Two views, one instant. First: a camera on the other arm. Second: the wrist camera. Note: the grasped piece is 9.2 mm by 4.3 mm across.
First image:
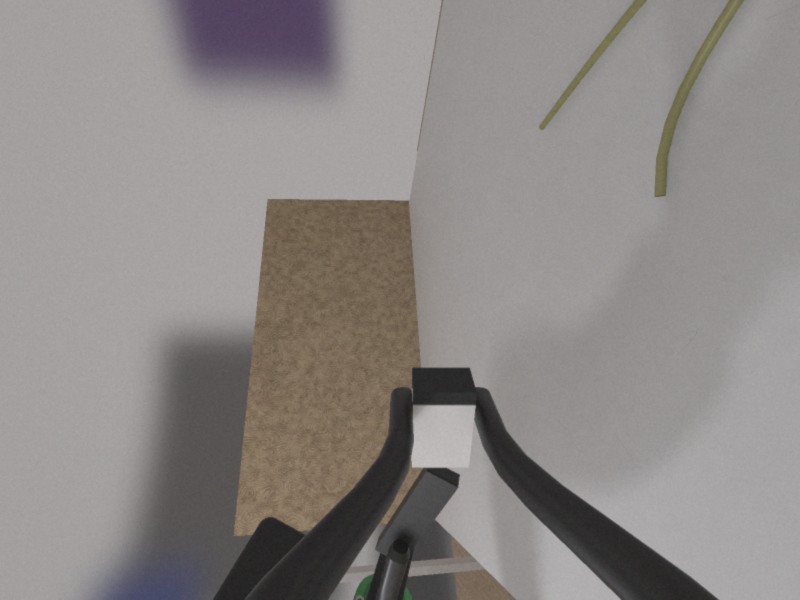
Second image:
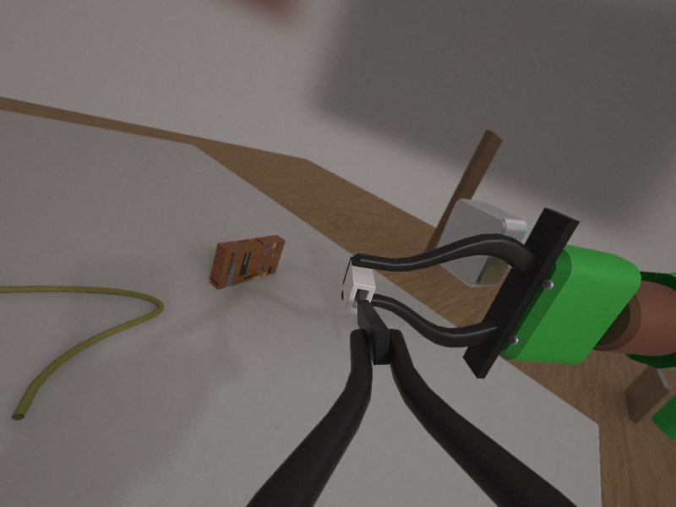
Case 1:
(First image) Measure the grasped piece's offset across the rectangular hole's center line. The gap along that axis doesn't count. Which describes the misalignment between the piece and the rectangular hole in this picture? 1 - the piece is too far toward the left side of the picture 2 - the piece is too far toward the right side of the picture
2
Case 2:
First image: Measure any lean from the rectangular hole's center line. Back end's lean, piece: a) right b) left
b
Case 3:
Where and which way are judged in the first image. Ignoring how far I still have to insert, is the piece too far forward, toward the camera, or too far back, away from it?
It's too far forward.
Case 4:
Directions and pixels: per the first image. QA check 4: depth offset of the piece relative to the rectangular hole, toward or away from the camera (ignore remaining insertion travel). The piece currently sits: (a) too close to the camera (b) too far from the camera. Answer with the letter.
a
